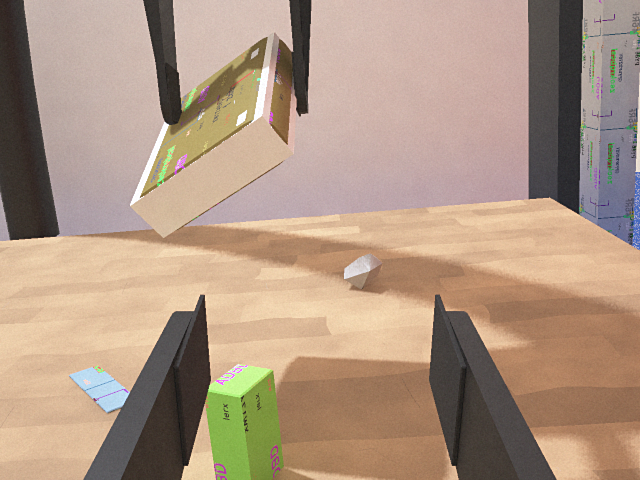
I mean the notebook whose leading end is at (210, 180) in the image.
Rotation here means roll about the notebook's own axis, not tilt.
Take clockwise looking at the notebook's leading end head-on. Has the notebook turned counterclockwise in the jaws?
yes
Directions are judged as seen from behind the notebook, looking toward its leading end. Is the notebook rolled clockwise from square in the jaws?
yes
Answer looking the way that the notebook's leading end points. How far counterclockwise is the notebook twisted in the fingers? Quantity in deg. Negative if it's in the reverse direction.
-30
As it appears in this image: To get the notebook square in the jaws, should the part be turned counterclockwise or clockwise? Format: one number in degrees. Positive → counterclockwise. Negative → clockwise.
-30
